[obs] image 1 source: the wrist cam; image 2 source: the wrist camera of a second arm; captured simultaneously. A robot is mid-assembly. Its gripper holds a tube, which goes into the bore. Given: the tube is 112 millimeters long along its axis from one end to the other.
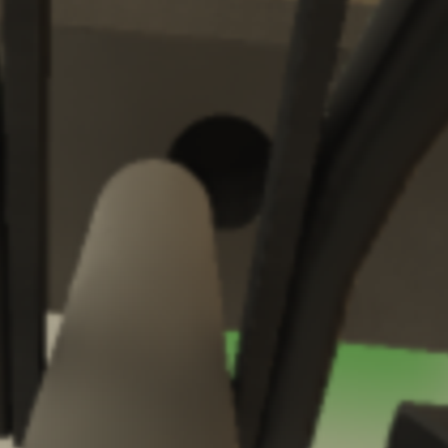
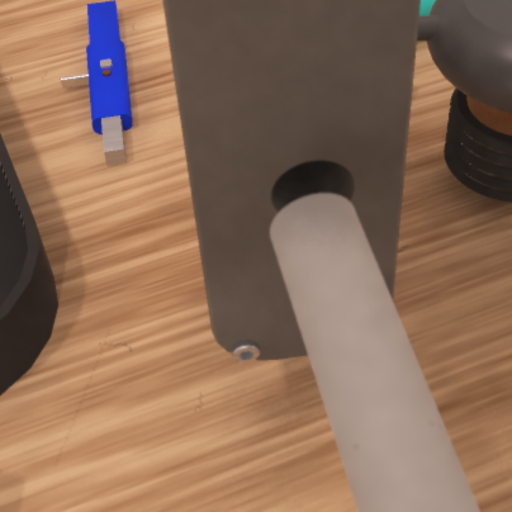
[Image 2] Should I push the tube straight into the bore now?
Not yet. Swing the tube's tail end 5° left and 4° towards the camera, pivoting on its tip. Shift the tube 1 mm right and 7 mm away from the camera. Then push it straight in.
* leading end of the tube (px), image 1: [152, 218]
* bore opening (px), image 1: [221, 173]
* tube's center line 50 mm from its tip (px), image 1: [141, 344]
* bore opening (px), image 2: [313, 192]
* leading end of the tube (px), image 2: [312, 224]
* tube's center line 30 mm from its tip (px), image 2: [384, 420]
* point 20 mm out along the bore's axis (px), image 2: [339, 295]
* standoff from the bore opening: 13 mm
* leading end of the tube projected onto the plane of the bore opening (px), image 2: [297, 162]
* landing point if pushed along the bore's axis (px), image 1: [161, 188]
